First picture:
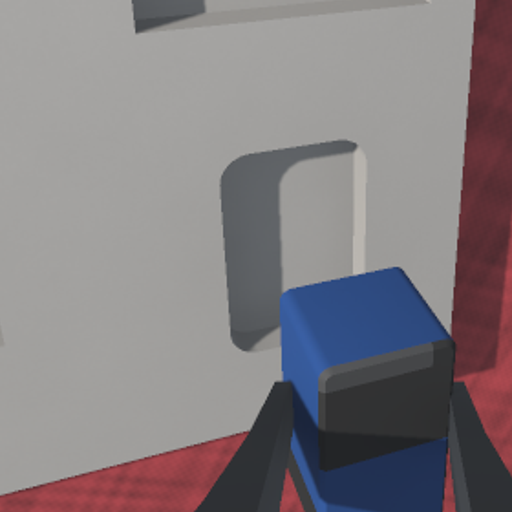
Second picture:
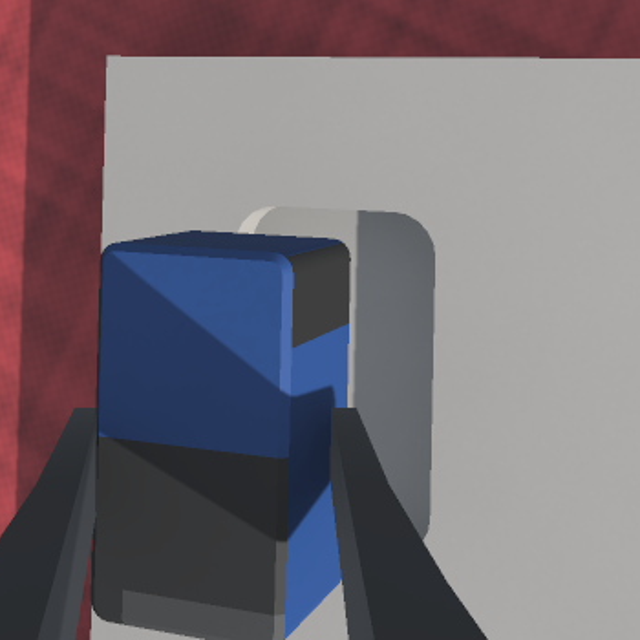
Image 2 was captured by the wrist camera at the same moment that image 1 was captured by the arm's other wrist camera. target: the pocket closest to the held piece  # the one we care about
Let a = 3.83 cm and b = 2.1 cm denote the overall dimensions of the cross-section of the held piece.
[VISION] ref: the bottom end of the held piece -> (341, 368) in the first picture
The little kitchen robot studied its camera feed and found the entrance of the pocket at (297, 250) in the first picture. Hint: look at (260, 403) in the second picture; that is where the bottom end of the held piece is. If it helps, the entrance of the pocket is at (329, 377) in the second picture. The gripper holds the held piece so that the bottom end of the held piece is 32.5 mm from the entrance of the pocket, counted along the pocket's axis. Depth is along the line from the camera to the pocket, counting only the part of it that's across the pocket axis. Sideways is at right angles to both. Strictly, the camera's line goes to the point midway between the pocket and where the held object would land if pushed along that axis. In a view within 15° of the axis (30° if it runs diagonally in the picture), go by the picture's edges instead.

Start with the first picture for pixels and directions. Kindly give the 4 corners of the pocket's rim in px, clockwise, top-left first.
(217, 158), (366, 135), (363, 327), (232, 357)

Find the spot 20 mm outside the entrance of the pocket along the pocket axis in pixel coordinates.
(329, 309)

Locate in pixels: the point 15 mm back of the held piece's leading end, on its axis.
(374, 430)

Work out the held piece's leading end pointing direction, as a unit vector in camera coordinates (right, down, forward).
[-0.37, -0.45, 0.81]

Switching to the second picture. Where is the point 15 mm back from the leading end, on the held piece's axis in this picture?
(208, 430)

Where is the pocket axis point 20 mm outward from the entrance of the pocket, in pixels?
(279, 405)

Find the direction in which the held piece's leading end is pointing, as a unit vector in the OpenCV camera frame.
[0.37, 0.04, 0.93]

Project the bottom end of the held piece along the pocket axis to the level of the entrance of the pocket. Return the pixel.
(345, 358)

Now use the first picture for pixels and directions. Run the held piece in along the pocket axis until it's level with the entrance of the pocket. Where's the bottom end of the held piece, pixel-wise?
(287, 264)

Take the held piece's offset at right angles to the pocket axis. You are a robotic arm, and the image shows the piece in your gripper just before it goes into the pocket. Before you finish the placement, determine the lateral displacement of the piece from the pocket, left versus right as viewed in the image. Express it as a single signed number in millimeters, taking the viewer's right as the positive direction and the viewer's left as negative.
-3.0 mm

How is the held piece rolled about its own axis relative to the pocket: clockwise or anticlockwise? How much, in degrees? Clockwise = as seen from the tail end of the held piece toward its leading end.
0°

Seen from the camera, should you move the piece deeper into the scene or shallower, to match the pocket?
Shallower

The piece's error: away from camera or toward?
Away from the camera.

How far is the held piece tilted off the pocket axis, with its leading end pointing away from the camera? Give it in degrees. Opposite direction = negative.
0
